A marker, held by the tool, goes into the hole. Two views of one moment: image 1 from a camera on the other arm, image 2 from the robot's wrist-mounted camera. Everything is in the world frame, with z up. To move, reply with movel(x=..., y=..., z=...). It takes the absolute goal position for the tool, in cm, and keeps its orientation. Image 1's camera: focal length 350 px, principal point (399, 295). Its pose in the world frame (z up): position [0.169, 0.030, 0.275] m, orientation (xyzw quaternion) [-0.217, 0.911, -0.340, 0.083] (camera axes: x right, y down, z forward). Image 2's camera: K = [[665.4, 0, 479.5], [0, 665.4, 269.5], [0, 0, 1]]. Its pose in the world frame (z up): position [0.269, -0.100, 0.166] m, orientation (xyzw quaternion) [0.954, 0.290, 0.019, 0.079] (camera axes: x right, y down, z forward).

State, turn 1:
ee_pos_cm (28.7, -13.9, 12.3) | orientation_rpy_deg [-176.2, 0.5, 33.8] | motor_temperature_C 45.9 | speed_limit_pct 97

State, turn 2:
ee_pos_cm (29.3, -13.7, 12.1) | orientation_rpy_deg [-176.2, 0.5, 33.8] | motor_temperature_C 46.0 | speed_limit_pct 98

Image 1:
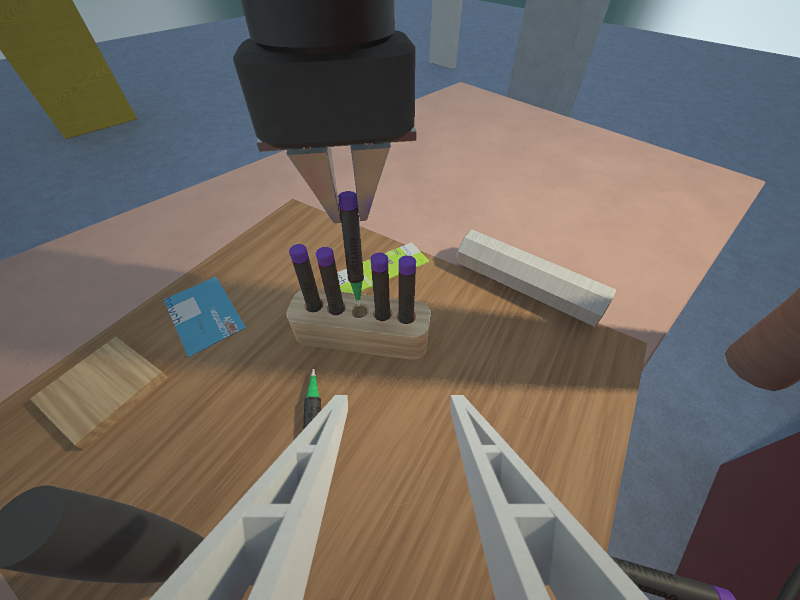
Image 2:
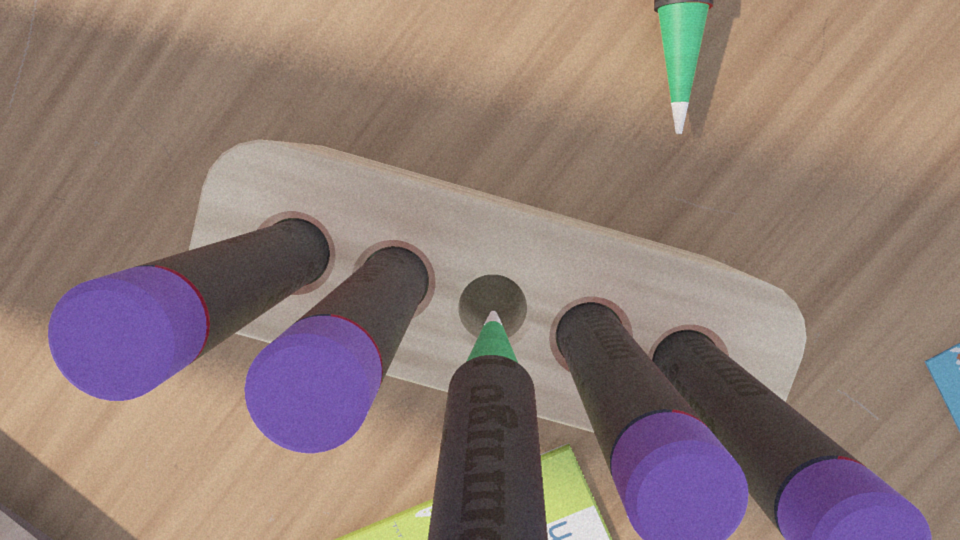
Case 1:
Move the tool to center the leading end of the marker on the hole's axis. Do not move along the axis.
movel(x=29.3, y=-13.8, z=12.1)

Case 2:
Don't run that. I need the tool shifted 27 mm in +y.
movel(x=29.3, y=-11.0, z=12.1)

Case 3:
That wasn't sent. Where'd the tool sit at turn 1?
(28.7, -13.9, 12.3)
